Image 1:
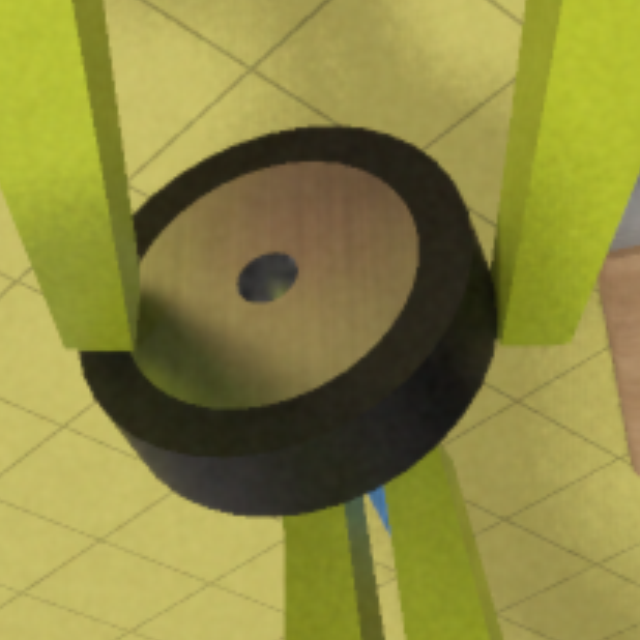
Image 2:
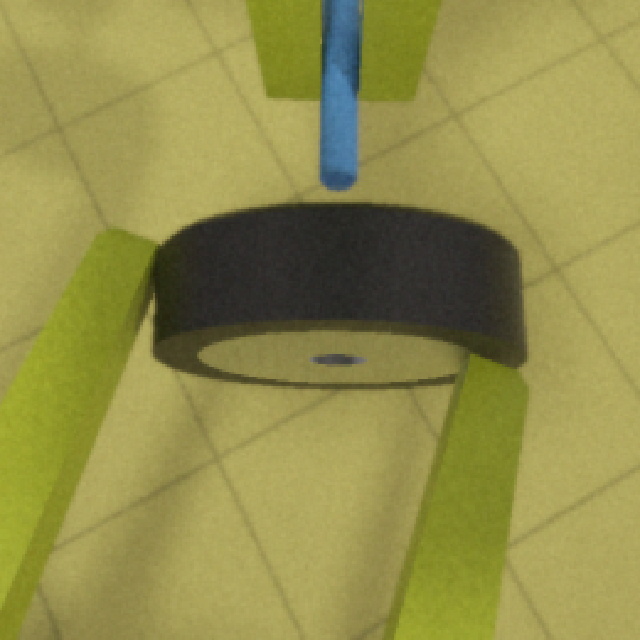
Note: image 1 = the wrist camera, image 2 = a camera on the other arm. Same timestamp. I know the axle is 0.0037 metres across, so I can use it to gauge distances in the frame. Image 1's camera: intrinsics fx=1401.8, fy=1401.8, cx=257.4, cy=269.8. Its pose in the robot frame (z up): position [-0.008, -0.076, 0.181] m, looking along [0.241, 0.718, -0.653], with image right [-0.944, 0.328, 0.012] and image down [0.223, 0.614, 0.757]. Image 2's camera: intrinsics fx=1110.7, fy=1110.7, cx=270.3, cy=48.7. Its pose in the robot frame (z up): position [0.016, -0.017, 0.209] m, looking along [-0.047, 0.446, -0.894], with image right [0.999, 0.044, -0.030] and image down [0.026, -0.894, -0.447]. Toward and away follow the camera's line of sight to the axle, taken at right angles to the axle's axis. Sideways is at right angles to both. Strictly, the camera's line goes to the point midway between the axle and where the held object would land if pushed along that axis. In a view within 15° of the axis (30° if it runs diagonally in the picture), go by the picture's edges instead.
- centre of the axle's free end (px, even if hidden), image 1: (330, 379)
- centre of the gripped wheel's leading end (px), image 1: (306, 347)
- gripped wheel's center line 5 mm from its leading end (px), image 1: (285, 311)
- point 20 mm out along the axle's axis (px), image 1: (253, 231)
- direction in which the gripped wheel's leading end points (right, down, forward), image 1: [0.35, 0.62, 0.70]
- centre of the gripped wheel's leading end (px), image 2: (337, 254)
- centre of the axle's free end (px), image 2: (337, 187)
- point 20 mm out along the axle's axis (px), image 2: (334, 408)
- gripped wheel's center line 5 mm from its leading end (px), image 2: (337, 309)
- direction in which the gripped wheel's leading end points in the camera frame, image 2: [0.02, -0.90, 0.43]
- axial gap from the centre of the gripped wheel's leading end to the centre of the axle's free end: 6.8 mm
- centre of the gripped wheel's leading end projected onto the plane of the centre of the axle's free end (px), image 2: (338, 182)
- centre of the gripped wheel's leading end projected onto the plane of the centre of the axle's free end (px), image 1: (330, 394)
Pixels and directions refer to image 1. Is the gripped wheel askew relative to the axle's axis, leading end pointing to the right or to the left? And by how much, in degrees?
right, 1°
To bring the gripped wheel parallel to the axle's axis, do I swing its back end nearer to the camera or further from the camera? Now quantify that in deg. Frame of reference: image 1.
nearer, 1°
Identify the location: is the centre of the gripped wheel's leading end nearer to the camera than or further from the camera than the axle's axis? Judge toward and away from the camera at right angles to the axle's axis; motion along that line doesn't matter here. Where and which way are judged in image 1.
nearer
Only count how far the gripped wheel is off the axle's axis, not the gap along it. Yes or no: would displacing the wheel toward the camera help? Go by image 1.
No
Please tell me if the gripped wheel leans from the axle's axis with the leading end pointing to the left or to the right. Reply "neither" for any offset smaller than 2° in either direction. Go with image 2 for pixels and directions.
neither
